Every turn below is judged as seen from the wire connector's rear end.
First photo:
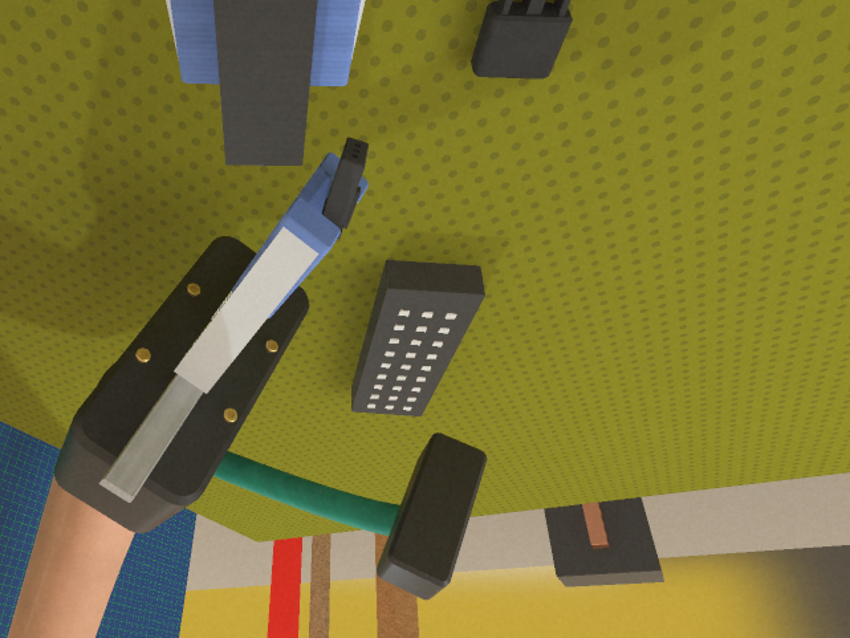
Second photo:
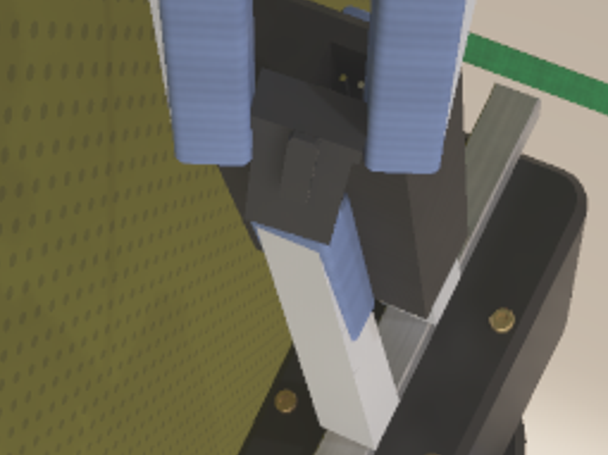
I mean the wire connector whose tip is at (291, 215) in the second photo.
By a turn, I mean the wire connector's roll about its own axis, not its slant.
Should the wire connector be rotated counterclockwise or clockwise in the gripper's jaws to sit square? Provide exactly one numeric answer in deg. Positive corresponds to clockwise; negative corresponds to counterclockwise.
-12

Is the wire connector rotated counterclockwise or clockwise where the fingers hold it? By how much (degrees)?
Clockwise, 12 degrees
